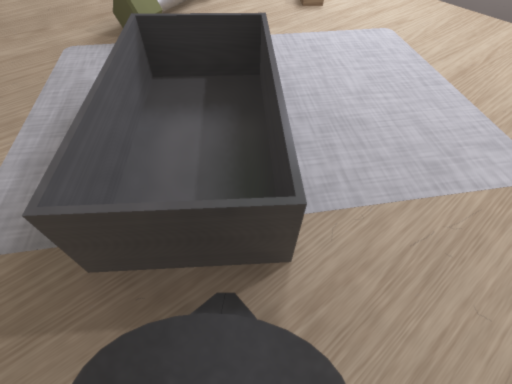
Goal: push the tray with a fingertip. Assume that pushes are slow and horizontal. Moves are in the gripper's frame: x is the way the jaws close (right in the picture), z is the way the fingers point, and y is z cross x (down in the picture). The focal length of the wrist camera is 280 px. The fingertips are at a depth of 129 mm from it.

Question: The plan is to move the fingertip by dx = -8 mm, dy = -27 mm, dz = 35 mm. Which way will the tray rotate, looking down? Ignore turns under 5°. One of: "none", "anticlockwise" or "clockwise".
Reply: none

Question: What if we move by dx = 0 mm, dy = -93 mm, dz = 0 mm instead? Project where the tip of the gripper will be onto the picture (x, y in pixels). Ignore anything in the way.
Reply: [218, 94]

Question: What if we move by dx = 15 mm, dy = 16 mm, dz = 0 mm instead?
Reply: [257, 336]

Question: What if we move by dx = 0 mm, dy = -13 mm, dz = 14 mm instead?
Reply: [227, 266]
